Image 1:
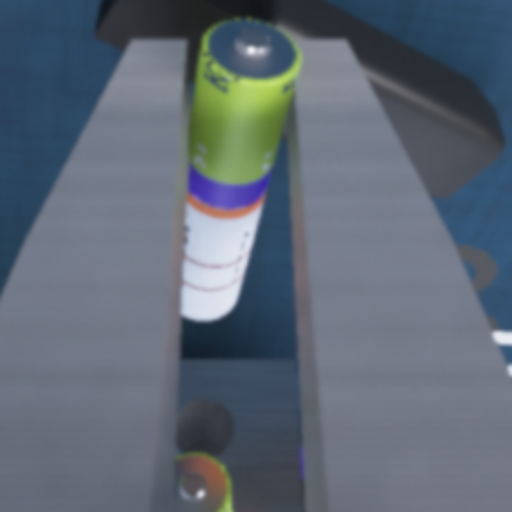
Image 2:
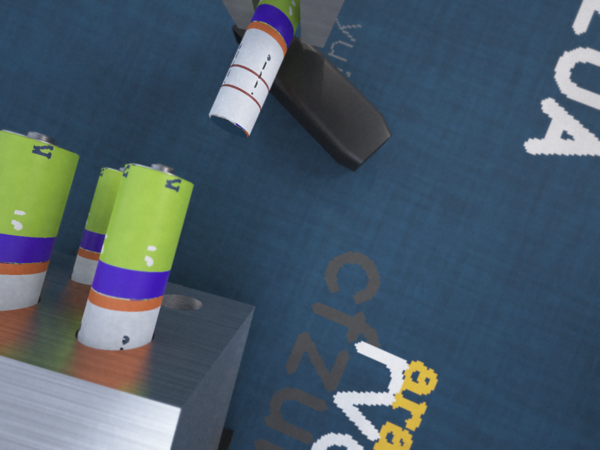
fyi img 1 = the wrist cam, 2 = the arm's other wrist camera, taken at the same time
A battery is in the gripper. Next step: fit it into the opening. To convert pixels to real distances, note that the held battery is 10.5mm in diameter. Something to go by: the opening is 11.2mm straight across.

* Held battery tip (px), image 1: (200, 288)
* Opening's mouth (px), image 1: (203, 428)
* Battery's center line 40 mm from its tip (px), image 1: (246, 77)
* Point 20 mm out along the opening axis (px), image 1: (199, 371)
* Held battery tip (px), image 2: (228, 127)
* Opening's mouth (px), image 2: (180, 301)
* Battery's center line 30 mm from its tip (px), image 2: (277, 18)
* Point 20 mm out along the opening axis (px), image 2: (201, 224)
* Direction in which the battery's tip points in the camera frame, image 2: [-0.40, 0.92, -0.02]
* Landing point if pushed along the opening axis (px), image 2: (180, 304)
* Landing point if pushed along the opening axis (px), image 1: (208, 436)
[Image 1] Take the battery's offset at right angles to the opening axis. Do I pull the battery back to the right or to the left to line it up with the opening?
left
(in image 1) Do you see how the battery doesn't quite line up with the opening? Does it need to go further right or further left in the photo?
It needs to go further left.
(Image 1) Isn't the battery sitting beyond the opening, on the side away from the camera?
No
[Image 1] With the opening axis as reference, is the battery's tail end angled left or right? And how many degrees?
Right, 9°
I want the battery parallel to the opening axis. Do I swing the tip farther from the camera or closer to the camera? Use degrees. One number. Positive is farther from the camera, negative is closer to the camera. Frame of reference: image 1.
-1
